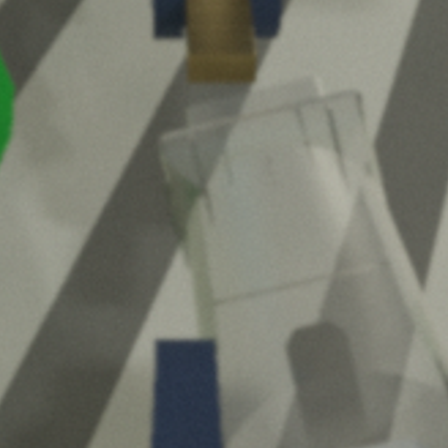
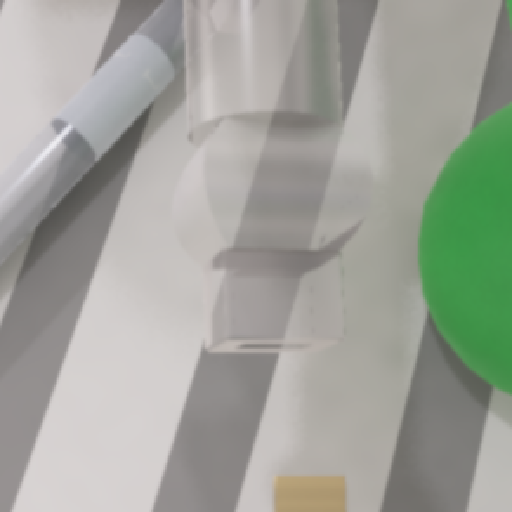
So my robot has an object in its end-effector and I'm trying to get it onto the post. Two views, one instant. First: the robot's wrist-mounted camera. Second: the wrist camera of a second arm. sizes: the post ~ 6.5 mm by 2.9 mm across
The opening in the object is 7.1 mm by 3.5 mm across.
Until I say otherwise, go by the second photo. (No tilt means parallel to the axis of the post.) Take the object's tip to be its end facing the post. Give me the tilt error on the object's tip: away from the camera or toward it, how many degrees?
Away from the camera, 9°
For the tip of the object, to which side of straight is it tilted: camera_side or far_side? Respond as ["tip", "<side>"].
["tip", "far_side"]
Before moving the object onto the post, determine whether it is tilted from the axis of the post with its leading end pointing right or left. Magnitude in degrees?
right, 1°
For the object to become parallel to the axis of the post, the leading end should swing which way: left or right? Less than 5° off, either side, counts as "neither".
neither
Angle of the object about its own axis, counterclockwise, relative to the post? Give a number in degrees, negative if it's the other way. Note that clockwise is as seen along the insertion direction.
14
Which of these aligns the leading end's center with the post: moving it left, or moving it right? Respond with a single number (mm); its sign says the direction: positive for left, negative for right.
-3.0
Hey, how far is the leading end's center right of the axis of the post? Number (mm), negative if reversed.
-3.0
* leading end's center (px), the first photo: [261, 133]
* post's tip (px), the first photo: [221, 69]
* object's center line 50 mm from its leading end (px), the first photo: [339, 430]
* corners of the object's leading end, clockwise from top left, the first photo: [185, 106], [317, 73], [337, 160], [206, 191]
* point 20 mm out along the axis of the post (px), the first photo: [229, 178]
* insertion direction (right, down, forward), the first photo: [0.02, -0.42, 0.91]
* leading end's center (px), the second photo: [273, 346]
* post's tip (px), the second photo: [308, 478]
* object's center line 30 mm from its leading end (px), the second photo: [262, 43]
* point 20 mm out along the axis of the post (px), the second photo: [303, 276]
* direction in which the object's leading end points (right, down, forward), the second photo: [0.03, 1.00, -0.08]
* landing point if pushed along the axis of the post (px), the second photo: [276, 478]
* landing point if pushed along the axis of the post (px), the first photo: [254, 66]
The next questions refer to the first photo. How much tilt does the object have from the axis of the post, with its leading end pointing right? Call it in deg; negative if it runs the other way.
-3
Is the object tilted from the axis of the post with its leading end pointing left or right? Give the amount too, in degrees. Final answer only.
left, 3°
